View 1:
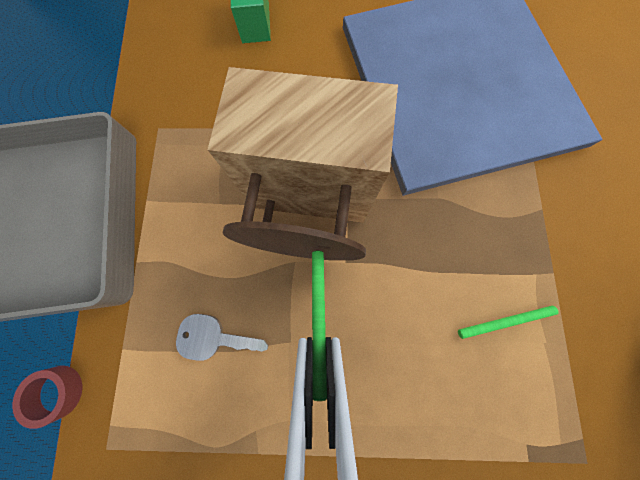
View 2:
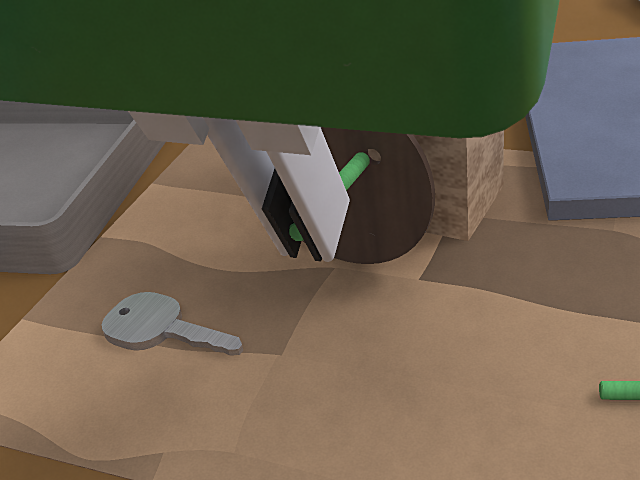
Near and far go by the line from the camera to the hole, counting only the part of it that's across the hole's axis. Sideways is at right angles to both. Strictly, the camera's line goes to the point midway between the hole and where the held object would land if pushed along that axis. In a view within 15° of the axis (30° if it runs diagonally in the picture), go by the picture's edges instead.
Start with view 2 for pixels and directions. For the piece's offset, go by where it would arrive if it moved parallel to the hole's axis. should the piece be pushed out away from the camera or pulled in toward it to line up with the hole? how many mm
pulled in toward the camera, 2 mm
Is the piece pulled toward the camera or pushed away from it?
pushed
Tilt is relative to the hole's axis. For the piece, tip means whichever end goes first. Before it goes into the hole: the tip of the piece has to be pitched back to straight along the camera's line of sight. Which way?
Toward the lens
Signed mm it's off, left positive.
2 mm
